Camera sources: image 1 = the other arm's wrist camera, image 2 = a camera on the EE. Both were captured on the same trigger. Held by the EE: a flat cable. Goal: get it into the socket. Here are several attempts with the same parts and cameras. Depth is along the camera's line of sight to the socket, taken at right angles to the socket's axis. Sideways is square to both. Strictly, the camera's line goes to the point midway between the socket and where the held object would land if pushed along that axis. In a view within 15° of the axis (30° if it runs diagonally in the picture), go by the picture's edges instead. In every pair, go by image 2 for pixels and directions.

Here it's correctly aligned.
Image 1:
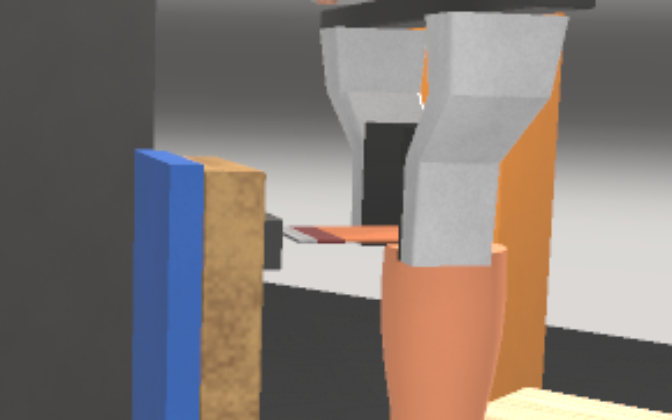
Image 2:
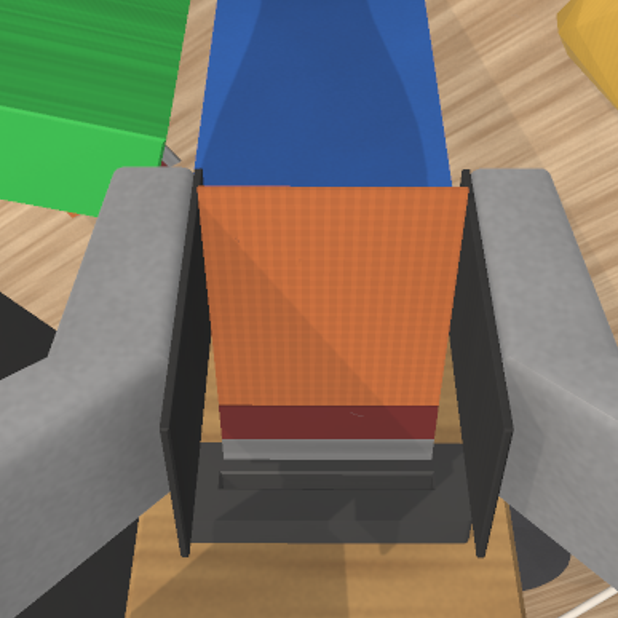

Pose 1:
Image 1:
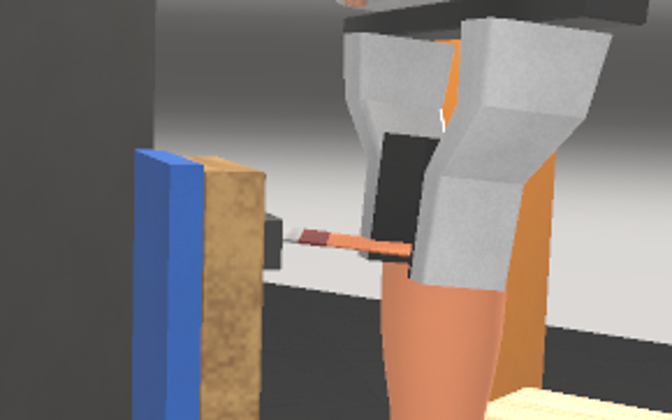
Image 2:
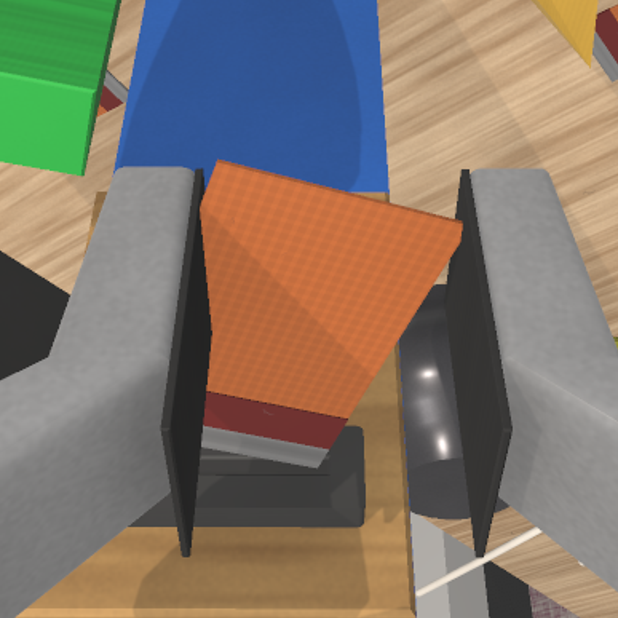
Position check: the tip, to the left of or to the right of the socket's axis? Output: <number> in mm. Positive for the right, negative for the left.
0.0

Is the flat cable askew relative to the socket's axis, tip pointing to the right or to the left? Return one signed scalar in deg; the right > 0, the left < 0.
-20

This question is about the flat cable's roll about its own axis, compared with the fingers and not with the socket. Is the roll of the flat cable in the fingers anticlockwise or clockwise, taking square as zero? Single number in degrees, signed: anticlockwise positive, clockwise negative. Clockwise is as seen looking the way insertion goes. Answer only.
1

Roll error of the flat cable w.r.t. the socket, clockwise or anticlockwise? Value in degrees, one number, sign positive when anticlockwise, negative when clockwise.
0

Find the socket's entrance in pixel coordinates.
x=221, y=465

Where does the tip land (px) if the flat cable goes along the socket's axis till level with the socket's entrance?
x=221, y=466

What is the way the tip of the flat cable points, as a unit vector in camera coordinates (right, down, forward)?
[-0.33, 0.70, 0.63]

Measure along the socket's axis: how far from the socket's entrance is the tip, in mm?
4.5 mm

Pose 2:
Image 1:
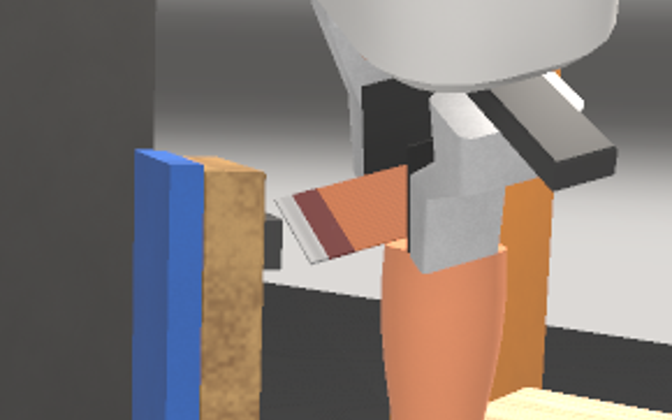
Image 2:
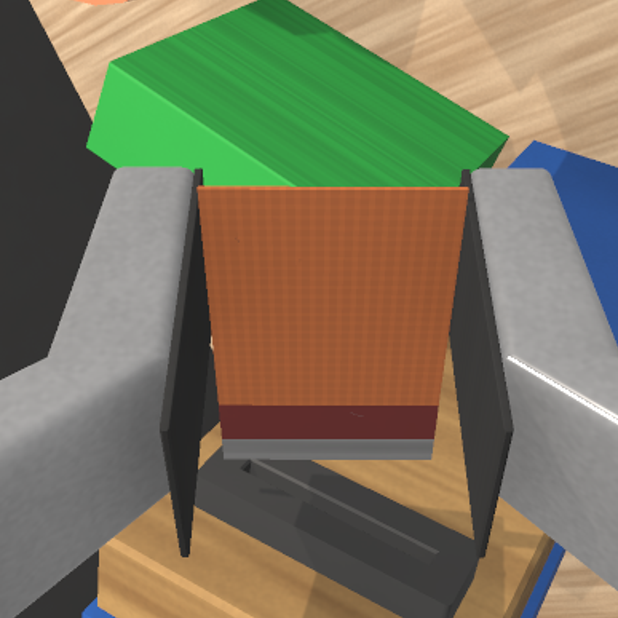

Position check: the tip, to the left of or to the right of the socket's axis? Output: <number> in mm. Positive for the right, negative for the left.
-2.0

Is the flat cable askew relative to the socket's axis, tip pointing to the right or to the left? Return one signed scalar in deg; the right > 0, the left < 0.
5

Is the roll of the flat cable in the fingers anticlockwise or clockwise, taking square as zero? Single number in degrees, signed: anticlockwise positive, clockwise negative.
0

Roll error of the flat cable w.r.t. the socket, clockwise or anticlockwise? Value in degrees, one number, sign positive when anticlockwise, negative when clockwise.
30

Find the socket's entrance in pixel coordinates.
x=336, y=508

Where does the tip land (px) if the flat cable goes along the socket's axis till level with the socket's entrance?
x=319, y=503

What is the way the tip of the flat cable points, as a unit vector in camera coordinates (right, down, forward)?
[0.00, 0.74, 0.67]

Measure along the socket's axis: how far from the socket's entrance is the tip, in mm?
7.3 mm

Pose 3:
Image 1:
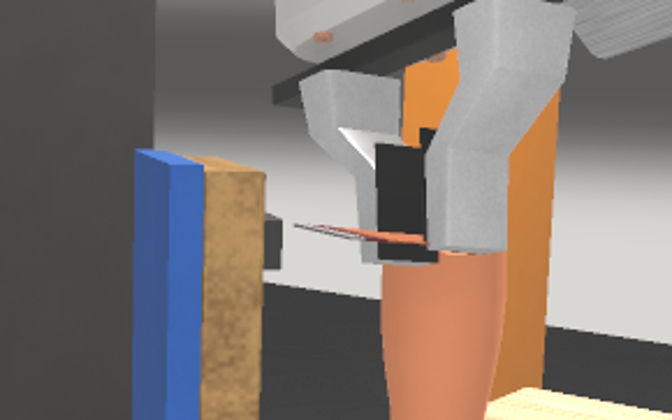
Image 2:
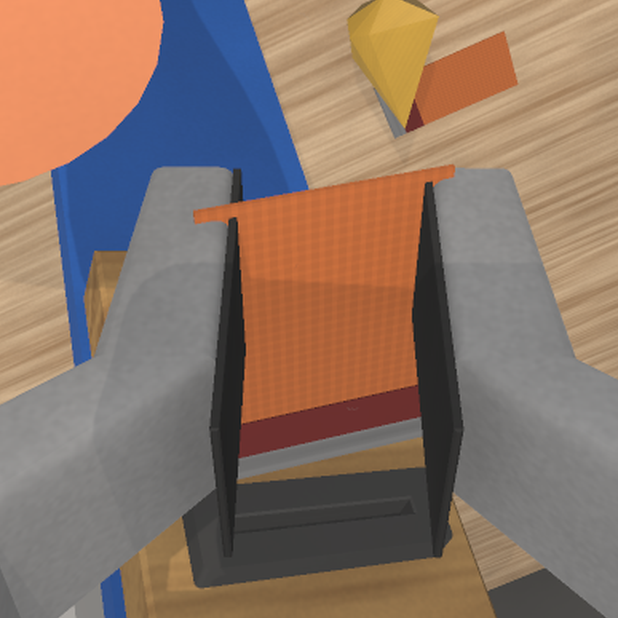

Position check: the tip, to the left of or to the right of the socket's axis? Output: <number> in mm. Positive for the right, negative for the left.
-3.6

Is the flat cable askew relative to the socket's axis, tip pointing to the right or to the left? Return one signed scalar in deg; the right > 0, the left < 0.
16

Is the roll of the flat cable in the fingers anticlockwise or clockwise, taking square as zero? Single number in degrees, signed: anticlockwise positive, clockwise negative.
15

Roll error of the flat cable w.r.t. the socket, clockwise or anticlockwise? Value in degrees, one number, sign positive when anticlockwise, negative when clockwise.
0

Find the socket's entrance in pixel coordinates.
x=324, y=514

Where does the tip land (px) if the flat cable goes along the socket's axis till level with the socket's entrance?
x=288, y=518

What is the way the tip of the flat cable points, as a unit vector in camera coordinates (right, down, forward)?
[0.00, 0.74, 0.67]

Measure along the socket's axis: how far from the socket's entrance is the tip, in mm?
14.6 mm

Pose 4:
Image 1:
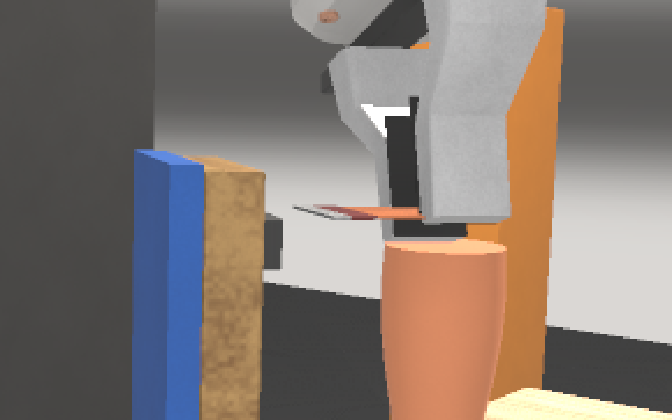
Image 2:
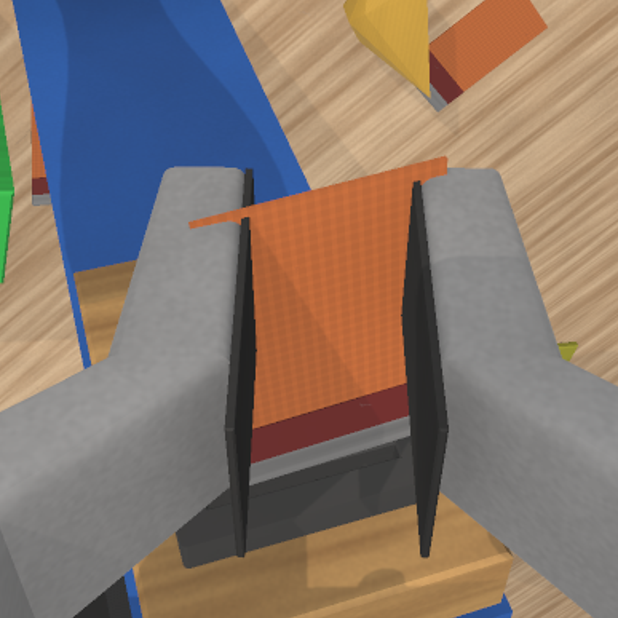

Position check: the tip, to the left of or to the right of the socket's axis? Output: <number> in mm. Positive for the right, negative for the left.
4.1

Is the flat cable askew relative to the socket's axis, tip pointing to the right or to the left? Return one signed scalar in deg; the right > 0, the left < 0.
4

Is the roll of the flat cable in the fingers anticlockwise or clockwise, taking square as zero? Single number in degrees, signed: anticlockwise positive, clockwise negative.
18

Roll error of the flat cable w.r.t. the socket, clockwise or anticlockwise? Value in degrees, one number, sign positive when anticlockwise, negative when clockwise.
0

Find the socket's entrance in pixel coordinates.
x=304, y=474

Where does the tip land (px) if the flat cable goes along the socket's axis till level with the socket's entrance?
x=337, y=504

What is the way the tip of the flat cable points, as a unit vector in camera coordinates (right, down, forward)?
[0.06, 0.73, 0.68]

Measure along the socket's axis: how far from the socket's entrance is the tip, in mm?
10.4 mm
